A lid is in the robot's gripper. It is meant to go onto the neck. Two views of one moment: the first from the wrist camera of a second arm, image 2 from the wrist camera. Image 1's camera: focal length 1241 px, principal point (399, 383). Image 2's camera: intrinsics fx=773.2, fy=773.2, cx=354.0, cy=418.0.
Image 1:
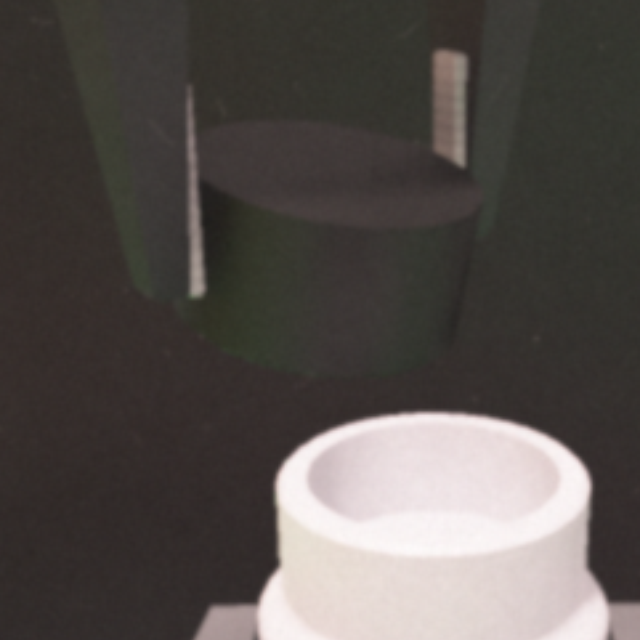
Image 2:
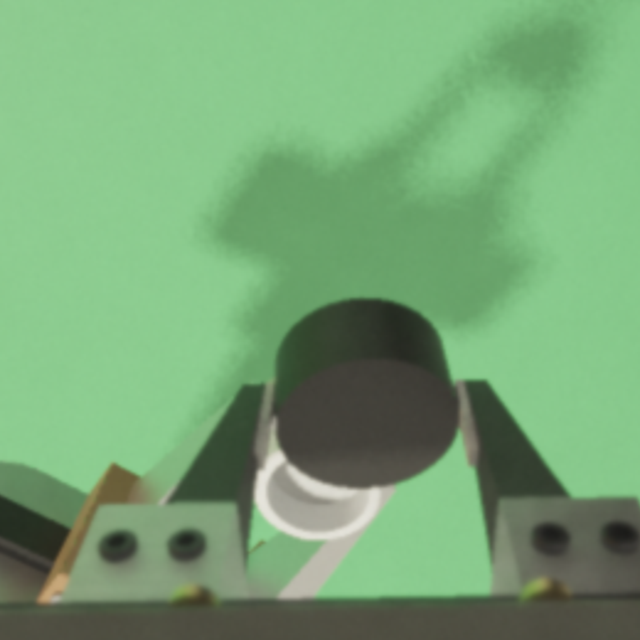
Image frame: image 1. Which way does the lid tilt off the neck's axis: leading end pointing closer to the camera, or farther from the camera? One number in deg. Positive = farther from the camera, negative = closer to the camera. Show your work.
Leading end at (316, 309)
10 mm back along its center line: (328, 225)
If it were straight, that would be at (312, 221)
The difference has a component of 2.8 px closer to the camera
At about 2.34 px/mm, that's 2.8 / 2.34 = 1.2 mm
Its back end leans asin(1.2 / 10) = 7° that way, so its leading end points farther from the camera
=> 7
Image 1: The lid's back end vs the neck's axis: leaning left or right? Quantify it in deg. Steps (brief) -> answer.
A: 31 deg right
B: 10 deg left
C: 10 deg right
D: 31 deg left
Leading end at (316, 309)
10 mm back along its center line: (328, 225)
If it were straight, that would be at (312, 221)
The difference has a component of 15.6 px right
At about 9.34 px/mm, that's 15.6 / 9.34 = 1.7 mm
Its back end leans asin(1.7 / 10) = 10° that way, so its leading end points left
=> C
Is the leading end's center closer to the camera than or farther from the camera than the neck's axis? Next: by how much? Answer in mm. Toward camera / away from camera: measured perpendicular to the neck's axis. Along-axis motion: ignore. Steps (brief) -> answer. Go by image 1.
Image 1: leading end at (316, 309), neck at (432, 473)
Image 2: leading end at (360, 366), neck at (317, 493)
Let g be the gap along the axis, d the offset away from image 1's camera, and s the offset to the right in image 1
s ≈ -11.0 mm
In image 1 it looks 18.0 mm out along the axis: 0.9 g + 0.43 d + 0.02 s = 18.0
In image 2 it looks -23.7 mm out along the axis: 0.64 g - 0.67 d + 0.37 s = -23.7
Solving: g = 4.3 mm, d = 33.4 mm
=> Farther, 33.4 mm
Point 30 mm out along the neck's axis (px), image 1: (432, 127)
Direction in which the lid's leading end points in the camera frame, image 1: [-0.16, 0.87, 0.47]
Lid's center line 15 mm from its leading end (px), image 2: (367, 424)
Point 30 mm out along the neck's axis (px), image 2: (311, 600)
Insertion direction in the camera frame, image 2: [0.00, -0.56, 0.83]
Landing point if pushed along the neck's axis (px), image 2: (360, 354)
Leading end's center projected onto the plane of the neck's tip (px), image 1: (317, 346)
